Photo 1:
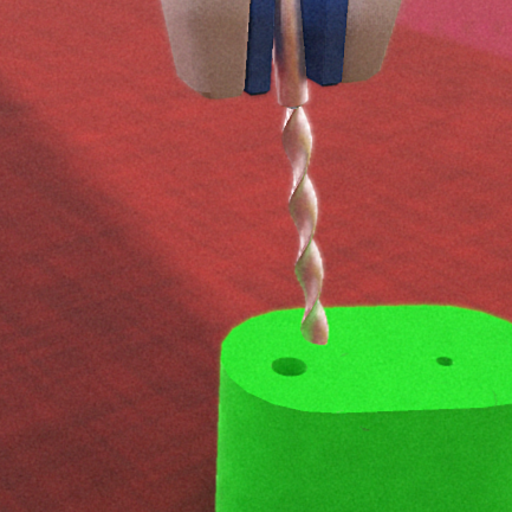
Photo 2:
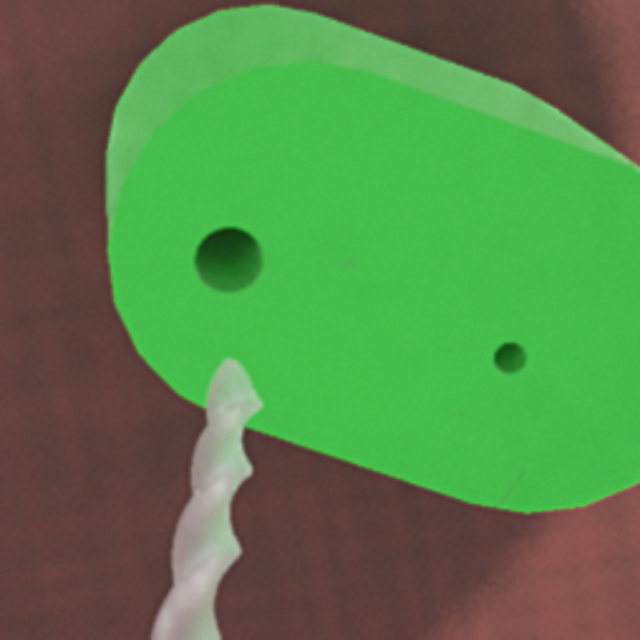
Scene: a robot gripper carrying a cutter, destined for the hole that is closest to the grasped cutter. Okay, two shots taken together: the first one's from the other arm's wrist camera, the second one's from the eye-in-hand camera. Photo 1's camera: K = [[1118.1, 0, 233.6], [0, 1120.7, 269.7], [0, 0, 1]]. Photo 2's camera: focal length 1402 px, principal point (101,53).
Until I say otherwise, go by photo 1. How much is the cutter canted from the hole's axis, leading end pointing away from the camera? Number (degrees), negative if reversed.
+6
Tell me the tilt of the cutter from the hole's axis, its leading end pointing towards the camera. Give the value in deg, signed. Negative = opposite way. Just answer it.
-6
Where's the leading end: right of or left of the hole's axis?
Right
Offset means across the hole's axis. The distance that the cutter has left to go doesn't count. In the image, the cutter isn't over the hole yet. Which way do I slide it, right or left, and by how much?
Left, 3 mm
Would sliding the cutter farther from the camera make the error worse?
No
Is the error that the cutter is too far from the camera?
No
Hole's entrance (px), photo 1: (289,366)
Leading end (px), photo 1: (315,339)
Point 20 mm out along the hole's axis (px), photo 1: (299,211)
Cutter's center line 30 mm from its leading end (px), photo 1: (292,91)
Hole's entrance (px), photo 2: (229,260)
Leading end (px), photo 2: (238,381)
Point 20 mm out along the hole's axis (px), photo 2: (266,396)
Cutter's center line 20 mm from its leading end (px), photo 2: (203,569)
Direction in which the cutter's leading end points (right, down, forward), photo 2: [0.17, -0.19, 0.97]
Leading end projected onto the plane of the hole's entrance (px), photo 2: (228,339)
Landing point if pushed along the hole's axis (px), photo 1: (311,388)
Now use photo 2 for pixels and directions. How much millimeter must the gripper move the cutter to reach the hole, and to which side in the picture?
1 mm to the right
